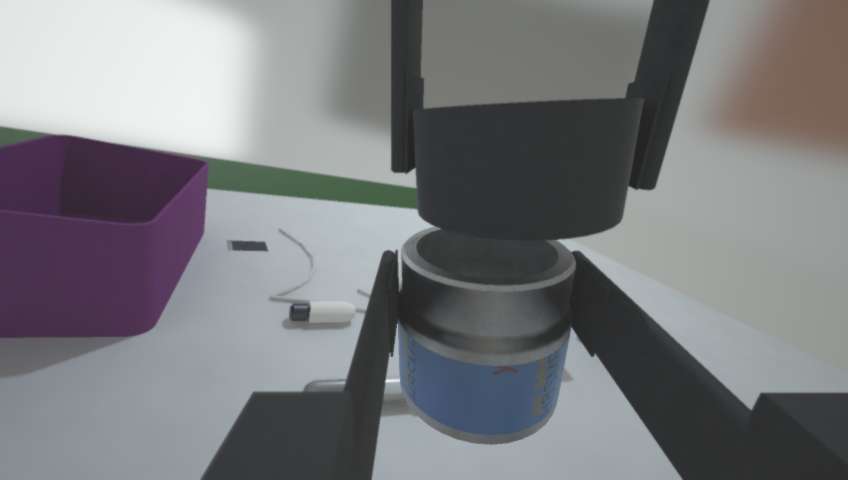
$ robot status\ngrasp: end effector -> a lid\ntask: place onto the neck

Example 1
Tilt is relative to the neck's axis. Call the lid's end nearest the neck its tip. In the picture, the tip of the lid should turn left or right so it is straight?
left
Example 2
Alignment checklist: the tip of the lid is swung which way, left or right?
right
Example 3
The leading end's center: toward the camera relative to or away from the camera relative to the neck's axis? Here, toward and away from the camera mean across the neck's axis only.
away
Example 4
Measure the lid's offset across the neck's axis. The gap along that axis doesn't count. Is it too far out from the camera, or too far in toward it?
Too far out from the camera, 3.9 mm.
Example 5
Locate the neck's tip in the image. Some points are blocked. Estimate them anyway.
(485, 246)
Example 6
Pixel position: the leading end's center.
(512, 207)
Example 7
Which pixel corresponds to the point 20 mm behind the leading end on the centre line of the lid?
(516, 142)
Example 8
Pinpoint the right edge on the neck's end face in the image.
(571, 254)
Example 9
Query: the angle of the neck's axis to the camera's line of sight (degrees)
69°
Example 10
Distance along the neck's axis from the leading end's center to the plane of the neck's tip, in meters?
0.0125 m
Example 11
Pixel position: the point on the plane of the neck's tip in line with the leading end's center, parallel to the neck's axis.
(509, 244)
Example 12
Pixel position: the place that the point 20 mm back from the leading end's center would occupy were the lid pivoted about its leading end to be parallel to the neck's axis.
(519, 142)
